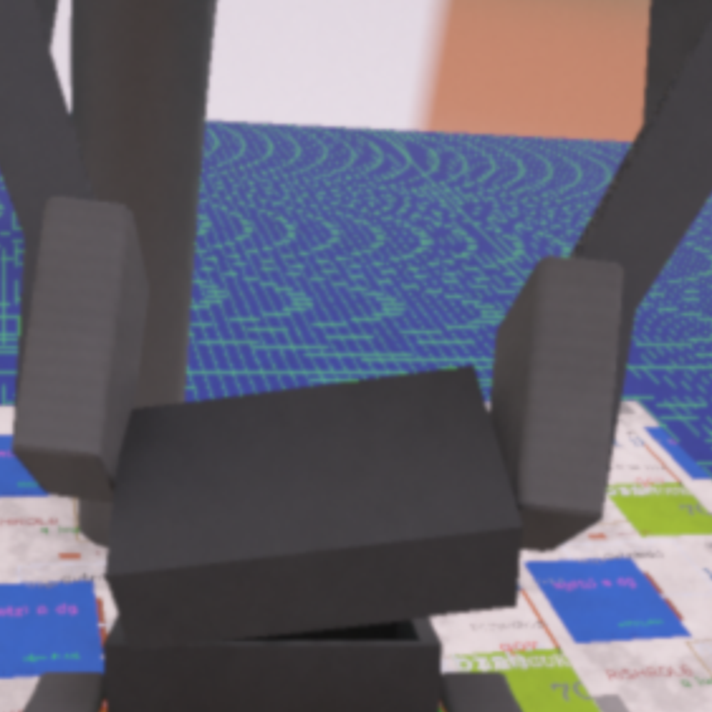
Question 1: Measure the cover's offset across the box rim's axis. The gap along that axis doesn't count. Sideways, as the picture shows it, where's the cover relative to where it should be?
Too far right
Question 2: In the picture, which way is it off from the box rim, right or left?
right
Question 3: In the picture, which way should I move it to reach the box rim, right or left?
left
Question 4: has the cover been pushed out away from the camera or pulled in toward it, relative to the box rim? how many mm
pulled in toward the camera, 3.1 mm
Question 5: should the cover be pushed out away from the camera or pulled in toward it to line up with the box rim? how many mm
pushed out away from the camera, 3.1 mm
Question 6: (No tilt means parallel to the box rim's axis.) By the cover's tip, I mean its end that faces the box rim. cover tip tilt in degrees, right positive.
7
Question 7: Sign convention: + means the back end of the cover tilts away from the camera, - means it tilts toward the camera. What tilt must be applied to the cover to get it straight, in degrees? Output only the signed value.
+29
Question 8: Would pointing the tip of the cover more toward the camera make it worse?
No
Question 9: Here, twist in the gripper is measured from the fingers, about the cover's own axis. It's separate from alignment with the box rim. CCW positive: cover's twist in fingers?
+6°
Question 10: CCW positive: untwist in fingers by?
-6°
